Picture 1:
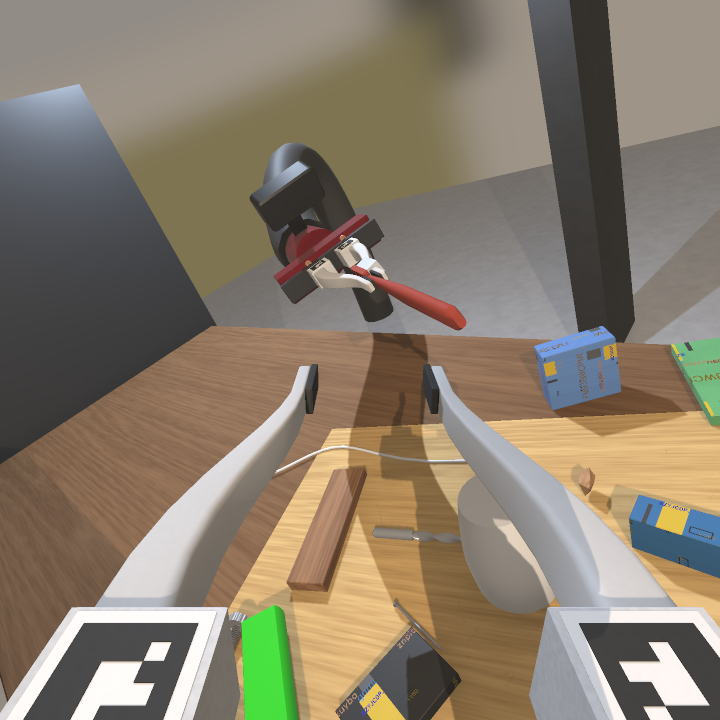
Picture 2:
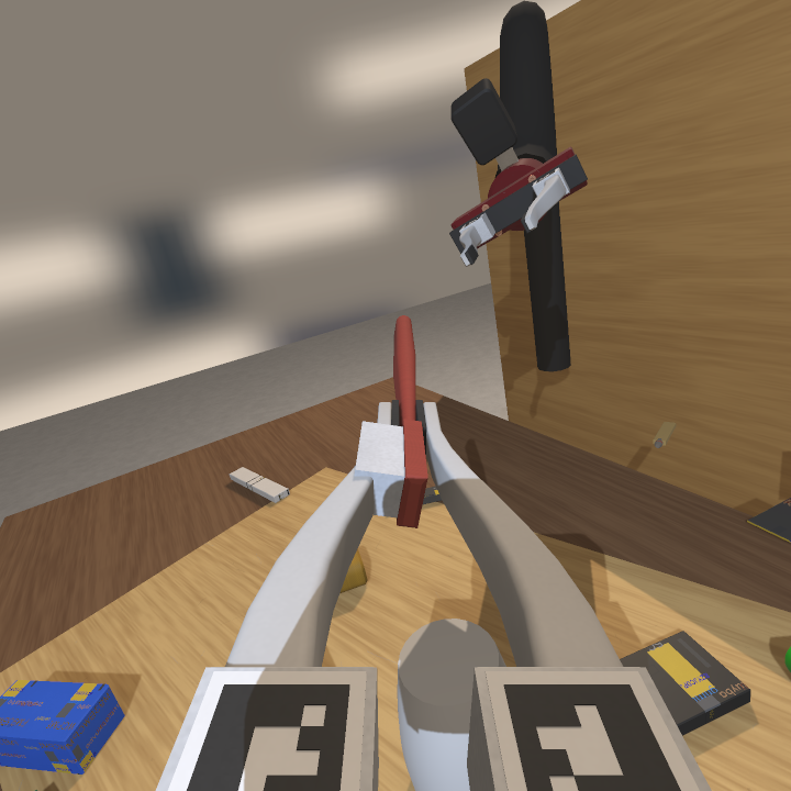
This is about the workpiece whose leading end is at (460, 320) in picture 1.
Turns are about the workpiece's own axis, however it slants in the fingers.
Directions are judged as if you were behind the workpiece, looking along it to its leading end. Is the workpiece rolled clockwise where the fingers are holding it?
Yes

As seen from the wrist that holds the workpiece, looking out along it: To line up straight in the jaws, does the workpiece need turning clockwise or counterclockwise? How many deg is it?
Counterclockwise, 9 deg

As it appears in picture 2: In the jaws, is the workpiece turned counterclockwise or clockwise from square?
Clockwise

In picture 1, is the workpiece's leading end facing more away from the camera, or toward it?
Toward
